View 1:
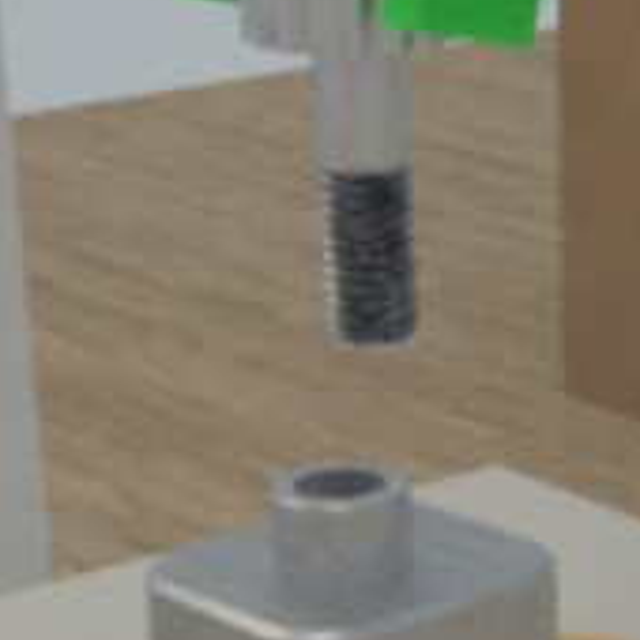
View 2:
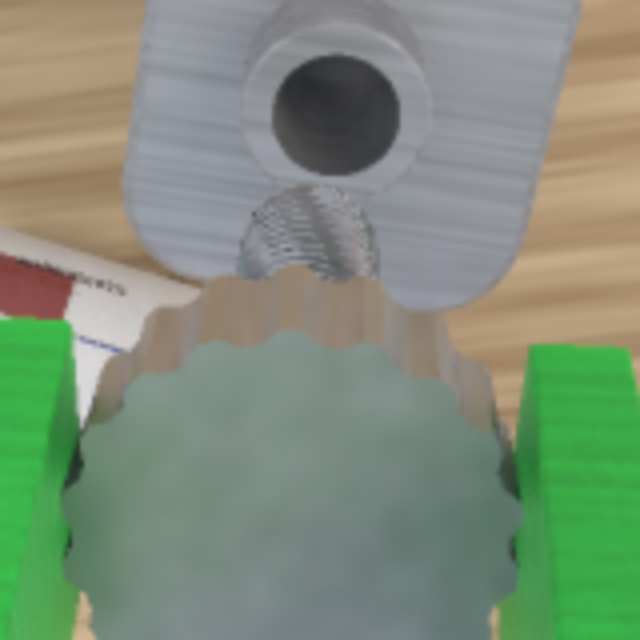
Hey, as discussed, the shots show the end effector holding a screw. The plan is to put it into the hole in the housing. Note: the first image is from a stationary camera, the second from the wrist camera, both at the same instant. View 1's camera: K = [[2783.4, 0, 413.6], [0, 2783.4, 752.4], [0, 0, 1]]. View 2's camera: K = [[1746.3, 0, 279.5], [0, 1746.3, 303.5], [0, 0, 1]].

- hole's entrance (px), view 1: (340, 483)
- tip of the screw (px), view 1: (374, 337)
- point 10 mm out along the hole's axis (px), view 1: (336, 409)
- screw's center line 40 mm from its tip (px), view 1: (358, 23)
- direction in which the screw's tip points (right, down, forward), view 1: [0.04, 0.89, 0.45]
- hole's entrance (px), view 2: (336, 116)
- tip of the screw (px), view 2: (309, 244)
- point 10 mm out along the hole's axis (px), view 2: (337, 154)
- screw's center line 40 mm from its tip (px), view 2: (294, 469)
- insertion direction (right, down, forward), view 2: [0.01, -0.44, 0.90]
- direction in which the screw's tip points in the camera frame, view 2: [0.04, -0.40, 0.91]
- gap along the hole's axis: 19 mm
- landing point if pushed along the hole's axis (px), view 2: (308, 164)
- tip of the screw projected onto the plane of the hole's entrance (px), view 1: (379, 477)
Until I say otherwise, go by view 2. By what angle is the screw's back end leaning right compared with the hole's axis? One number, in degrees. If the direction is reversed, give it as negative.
-1
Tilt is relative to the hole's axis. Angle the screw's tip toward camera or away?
toward
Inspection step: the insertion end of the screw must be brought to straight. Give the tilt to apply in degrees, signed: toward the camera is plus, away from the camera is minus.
3°
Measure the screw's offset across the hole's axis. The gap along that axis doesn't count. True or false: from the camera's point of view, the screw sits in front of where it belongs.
False
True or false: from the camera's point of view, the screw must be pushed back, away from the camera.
False
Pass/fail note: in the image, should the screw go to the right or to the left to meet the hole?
To the right
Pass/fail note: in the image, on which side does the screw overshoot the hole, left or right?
Left
